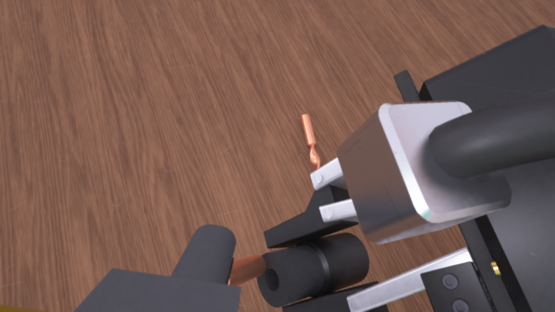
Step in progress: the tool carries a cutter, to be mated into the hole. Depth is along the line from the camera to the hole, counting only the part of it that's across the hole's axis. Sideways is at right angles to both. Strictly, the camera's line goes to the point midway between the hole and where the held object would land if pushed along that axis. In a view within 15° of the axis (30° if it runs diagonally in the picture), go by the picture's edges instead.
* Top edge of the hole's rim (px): [269, 268]
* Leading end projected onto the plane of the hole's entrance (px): [261, 263]

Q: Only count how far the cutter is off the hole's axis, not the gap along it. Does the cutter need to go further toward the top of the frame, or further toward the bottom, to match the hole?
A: Further toward the bottom

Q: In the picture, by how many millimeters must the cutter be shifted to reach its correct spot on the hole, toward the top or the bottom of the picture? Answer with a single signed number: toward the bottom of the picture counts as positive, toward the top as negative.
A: +7.4 mm

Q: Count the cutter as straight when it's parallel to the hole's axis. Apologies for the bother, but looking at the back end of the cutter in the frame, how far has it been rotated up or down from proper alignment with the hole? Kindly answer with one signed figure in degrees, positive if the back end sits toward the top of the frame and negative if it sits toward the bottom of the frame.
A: -4°

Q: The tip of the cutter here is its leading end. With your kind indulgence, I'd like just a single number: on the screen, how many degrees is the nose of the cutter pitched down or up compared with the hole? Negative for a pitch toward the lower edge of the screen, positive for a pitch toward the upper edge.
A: +4°
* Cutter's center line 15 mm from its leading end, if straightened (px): [227, 272]

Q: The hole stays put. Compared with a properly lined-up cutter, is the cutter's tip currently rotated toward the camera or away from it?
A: The tip is rotated 30° away from the camera.
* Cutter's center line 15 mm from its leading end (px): [241, 271]
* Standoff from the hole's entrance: 2.0 mm

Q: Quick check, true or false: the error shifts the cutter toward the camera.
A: False

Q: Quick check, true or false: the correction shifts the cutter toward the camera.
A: True
